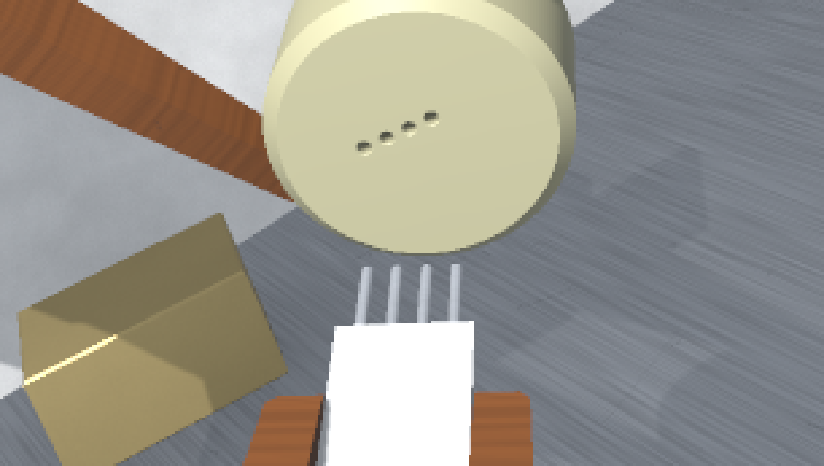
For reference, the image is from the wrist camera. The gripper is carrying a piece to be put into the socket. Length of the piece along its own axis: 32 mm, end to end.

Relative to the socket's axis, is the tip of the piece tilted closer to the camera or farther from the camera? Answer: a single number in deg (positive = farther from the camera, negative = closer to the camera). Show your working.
Tip at (412, 269)
10 mm back along its center line: (404, 360)
If it were straight, that would be at (401, 351)
The difference has a component of 9.1 px farther from the camera
At about 10.13 px/mm, that's 9.1 / 10.13 = 0.9 mm
Its rear end leans asin(0.9 / 10) = 5° that way, so its tip points closer to the camera
Answer: -5
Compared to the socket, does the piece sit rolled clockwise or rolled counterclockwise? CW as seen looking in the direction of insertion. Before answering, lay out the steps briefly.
Across its tip, its midline runs from (362, 271) to (461, 267)
Matched to the socket, that would run from (368, 287) to (456, 251)
So it's rolled about 26° clockwise
Answer: Clockwise
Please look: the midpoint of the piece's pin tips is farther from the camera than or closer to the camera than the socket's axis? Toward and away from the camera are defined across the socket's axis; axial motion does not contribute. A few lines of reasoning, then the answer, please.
Tip at (412, 269), socket at (397, 133)
Gap along the axis ≈ 24.2 mm
Pushed straight in, it lands at (432, 111)
Its miss has a component of 26.5 px closer to the camera
Scale that way ≈ 8.58 px/mm
Offset = 26.5 / 8.58 = 3.1 mm
Answer: Closer
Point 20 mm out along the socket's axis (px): (377, 262)
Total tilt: 5°
